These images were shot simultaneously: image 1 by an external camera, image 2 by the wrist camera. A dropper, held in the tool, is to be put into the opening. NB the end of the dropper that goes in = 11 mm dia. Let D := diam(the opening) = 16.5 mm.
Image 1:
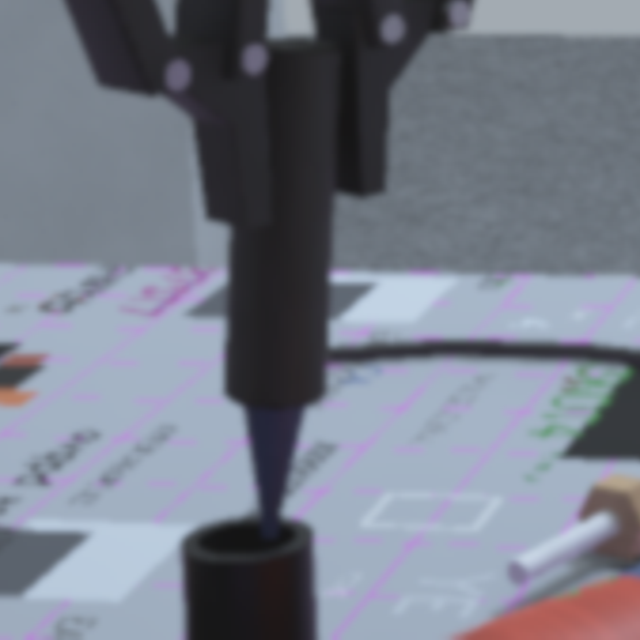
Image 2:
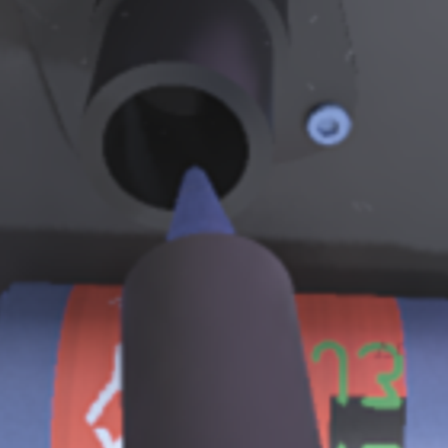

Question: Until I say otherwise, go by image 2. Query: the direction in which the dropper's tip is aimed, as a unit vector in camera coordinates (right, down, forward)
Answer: [-0.11, -0.57, 0.81]

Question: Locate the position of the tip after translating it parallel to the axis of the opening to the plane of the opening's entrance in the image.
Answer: (194, 175)

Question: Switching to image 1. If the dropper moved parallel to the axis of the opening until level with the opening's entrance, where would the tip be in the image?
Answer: (269, 538)

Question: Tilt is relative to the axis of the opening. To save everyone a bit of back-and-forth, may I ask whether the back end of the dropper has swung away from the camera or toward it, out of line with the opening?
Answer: Away

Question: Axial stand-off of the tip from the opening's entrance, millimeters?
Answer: 0.3 mm

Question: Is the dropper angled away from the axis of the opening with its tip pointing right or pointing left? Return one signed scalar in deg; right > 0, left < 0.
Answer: -5

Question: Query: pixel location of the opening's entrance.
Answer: (247, 538)

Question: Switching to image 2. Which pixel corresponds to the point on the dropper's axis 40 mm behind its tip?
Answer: (218, 414)

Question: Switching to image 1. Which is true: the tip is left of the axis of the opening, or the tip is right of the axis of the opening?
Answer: right

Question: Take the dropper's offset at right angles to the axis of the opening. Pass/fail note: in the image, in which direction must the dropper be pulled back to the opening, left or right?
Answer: Left

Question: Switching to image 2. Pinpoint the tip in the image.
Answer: (194, 176)

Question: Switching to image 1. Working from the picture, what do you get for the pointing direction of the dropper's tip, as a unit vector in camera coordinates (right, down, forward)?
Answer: [-0.04, 1.00, 0.01]

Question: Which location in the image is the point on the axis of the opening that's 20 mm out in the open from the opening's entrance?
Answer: (241, 419)

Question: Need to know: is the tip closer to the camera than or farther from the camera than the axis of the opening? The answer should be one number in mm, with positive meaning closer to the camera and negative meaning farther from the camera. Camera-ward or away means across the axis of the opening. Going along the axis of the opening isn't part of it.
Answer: 1.4

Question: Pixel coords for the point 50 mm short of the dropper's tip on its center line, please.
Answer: (281, 234)

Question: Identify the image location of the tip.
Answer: (269, 537)

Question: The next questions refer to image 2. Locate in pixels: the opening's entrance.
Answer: (175, 150)
